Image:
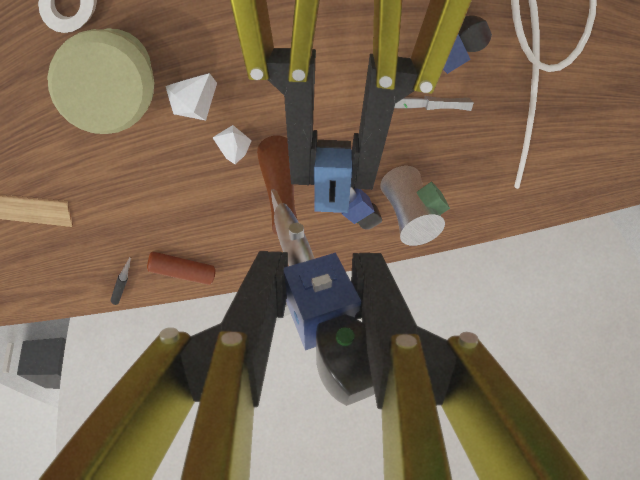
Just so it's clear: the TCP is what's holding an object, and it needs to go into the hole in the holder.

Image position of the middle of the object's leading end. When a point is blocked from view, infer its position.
[272, 195]

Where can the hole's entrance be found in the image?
[332, 191]

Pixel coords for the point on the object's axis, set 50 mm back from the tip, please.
[310, 281]

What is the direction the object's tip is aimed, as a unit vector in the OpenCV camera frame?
[-0.36, -0.71, 0.61]

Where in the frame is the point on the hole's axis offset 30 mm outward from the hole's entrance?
[330, 240]

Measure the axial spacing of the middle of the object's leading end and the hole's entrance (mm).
4 mm

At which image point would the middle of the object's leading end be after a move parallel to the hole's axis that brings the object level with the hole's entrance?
[274, 190]

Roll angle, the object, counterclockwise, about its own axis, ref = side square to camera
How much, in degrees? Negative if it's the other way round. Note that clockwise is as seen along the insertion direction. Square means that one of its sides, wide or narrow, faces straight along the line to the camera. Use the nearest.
-13

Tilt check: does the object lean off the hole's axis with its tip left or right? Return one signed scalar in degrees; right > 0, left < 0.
-24

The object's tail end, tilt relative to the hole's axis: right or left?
right

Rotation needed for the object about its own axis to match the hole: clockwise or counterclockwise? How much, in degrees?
0°

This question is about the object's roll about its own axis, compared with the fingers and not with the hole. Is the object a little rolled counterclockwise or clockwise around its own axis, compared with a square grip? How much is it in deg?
0°

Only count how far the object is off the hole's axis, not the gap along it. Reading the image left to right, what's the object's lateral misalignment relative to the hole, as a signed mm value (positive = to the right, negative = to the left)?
-27 mm

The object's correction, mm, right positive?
27 mm
